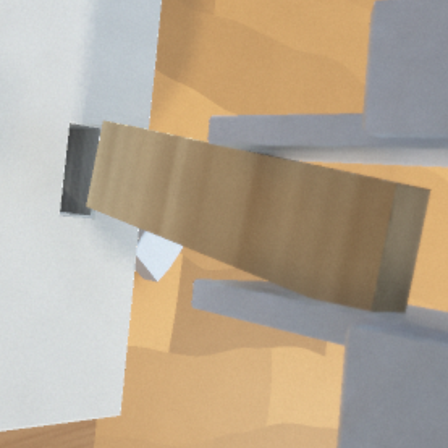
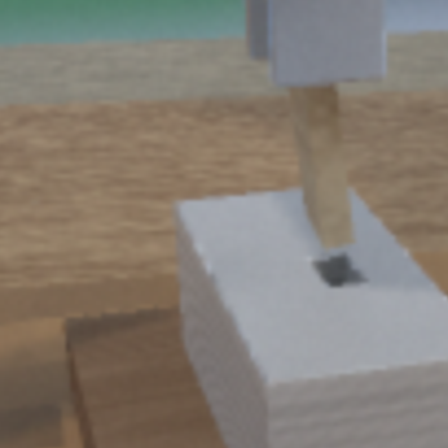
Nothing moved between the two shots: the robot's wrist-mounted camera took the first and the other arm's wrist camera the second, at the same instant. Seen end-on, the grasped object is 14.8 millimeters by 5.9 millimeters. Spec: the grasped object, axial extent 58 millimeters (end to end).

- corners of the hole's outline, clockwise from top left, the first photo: (71, 123), (101, 128), (92, 215), (61, 213)
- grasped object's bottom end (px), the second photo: (329, 229)
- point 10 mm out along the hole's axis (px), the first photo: (118, 172)
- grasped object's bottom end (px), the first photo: (108, 165)
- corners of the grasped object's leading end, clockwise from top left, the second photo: (305, 215), (334, 208), (355, 243), (324, 250)
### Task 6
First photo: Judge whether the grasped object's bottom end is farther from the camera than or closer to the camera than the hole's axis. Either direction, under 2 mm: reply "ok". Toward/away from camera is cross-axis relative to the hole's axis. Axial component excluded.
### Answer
ok
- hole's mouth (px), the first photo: (82, 169)
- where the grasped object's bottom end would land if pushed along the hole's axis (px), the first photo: (79, 163)
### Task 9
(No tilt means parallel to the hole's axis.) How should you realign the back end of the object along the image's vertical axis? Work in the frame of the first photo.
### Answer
Tilt it up
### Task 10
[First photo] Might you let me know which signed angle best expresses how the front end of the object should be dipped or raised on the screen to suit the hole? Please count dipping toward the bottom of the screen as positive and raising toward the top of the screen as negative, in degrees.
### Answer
+8°
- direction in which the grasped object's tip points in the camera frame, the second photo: [0.08, 0.84, 0.53]
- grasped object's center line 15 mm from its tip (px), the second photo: (320, 159)
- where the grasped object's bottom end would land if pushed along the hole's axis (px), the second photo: (331, 268)
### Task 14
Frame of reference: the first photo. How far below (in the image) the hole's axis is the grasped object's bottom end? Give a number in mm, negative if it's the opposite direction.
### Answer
-1.1
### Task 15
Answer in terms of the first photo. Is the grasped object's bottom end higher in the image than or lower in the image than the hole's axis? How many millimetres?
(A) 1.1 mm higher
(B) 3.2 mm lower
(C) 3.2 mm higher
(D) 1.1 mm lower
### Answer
A
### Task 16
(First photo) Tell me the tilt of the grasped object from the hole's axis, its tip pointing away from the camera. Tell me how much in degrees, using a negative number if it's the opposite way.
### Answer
7
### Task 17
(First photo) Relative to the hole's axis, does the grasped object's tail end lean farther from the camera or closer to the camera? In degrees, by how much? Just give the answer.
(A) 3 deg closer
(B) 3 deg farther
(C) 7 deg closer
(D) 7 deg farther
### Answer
C
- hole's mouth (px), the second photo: (336, 269)
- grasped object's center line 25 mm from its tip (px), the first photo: (202, 194)
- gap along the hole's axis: 8.0 mm
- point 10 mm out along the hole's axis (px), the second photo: (334, 220)
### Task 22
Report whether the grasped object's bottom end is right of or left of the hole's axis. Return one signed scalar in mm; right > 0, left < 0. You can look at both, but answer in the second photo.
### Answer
-1.0
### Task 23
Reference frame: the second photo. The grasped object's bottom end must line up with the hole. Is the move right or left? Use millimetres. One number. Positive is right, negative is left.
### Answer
1.0
